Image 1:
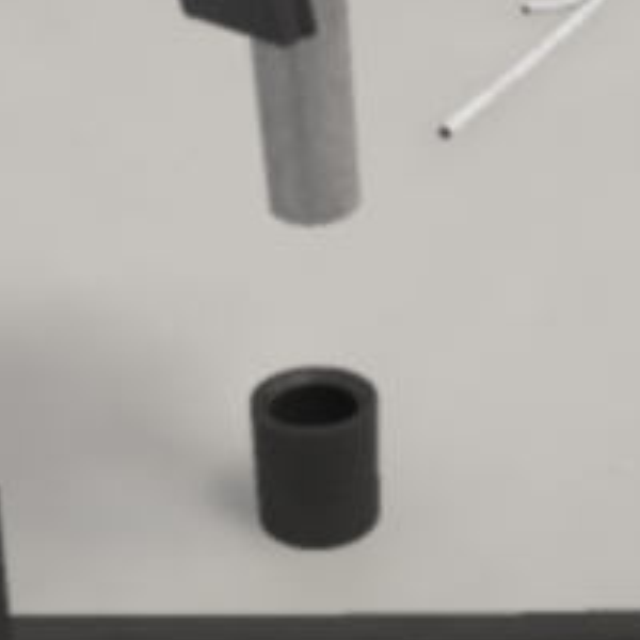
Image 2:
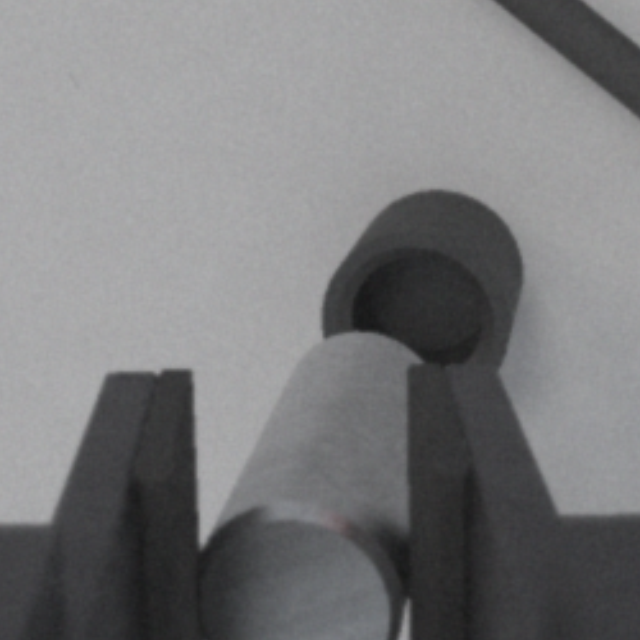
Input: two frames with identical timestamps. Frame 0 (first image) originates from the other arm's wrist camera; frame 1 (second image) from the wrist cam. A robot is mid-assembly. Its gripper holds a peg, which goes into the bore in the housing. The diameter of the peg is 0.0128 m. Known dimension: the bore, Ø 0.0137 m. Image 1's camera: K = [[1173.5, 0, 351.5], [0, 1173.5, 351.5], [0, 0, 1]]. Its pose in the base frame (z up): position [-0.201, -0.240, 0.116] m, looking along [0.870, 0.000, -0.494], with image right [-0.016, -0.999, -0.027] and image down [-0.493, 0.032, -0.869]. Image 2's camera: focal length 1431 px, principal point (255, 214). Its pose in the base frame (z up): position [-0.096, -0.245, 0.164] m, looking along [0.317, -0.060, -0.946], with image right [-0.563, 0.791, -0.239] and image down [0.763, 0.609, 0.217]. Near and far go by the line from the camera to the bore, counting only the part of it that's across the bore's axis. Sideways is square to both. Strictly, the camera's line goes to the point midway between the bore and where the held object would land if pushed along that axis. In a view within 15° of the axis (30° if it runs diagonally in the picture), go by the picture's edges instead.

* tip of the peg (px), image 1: (315, 208)
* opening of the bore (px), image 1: (313, 398)
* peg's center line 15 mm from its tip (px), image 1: (305, 103)
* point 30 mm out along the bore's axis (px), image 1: (304, 215)
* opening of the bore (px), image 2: (414, 324)
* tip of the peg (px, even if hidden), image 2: (362, 403)
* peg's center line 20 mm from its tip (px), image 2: (329, 502)
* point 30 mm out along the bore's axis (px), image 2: (366, 427)
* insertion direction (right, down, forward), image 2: [0.24, -0.22, 0.95]
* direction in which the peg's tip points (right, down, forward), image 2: [0.19, -0.21, 0.96]
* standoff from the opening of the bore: 32.0 mm
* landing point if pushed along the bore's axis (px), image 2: (414, 297)
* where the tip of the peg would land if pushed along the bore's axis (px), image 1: (324, 405)

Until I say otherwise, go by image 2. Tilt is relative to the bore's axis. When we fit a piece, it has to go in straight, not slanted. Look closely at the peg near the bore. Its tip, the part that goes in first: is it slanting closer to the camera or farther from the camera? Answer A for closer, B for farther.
B

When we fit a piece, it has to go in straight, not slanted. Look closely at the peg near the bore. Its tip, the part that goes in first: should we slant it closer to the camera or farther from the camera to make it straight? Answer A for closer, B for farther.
A

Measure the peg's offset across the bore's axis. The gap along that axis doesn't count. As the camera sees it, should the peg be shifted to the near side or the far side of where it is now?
the far side

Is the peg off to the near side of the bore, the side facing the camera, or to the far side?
near

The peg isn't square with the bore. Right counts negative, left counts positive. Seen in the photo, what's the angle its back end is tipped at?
-3°

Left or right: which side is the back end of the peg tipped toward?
Right

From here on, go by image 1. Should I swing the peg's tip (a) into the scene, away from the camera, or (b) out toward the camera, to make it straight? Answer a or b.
b

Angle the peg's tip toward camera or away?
toward
